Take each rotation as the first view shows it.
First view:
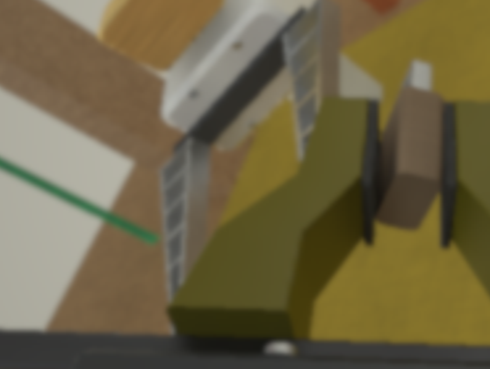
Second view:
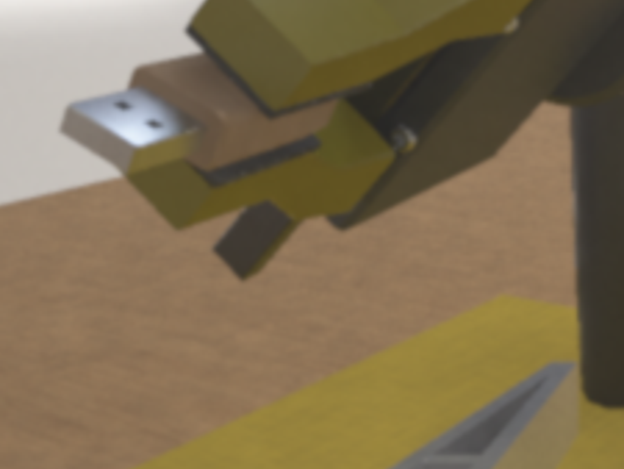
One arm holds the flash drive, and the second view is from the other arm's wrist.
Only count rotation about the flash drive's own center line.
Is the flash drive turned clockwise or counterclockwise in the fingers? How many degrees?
Clockwise, 17°
